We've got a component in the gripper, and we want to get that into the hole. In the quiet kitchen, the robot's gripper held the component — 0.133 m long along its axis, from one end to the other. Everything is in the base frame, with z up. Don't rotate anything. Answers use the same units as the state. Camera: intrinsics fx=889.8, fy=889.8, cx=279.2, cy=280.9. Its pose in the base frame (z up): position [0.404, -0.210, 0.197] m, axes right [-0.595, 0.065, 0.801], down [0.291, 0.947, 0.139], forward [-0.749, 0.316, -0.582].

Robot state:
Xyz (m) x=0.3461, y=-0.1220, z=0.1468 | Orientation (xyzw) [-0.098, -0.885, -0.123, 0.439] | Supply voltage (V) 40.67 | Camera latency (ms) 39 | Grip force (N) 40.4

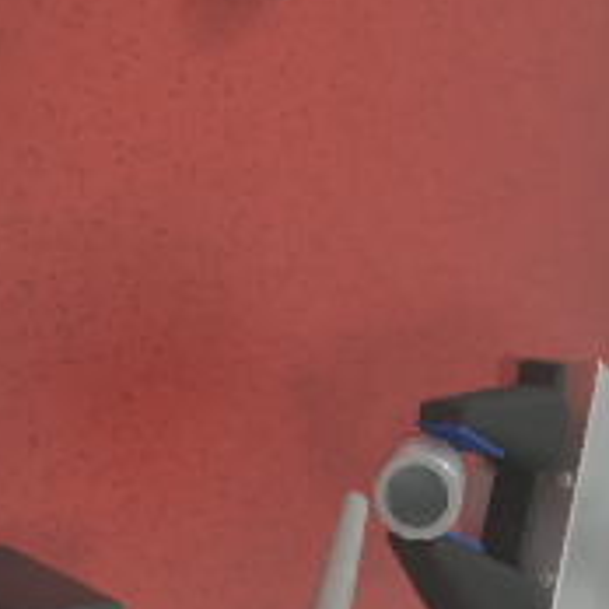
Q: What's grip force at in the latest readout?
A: 40.4 N

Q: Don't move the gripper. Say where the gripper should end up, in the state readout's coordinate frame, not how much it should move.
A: x=0.3461, y=-0.1220, z=0.1468
